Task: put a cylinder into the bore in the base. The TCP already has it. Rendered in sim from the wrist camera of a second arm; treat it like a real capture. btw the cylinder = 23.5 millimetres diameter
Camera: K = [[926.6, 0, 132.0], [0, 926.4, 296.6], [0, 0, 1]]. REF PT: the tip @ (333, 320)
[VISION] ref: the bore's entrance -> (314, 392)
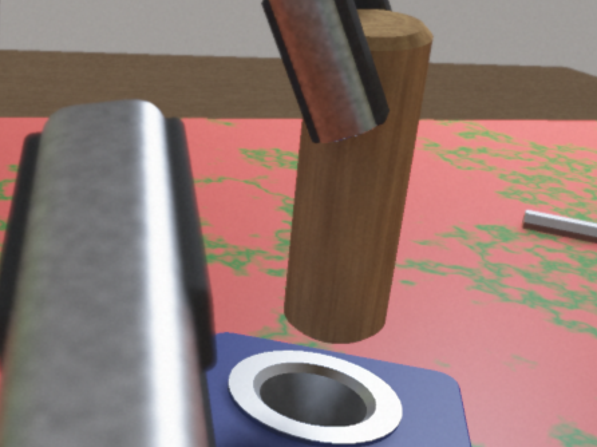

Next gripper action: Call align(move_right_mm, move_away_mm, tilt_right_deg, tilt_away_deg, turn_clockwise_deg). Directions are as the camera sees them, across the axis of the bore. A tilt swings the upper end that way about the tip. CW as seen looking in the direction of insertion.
align(-0.8, 0.1, 4, 8, 0)
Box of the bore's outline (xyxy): [260, 365, 368, 422]
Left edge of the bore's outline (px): (261, 381)
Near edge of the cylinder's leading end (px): (328, 343)
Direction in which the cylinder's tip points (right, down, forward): [0.01, 0.85, 0.53]
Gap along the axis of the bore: 20.2 mm
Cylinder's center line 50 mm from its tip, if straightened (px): (377, 110)
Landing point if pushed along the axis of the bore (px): (317, 393)
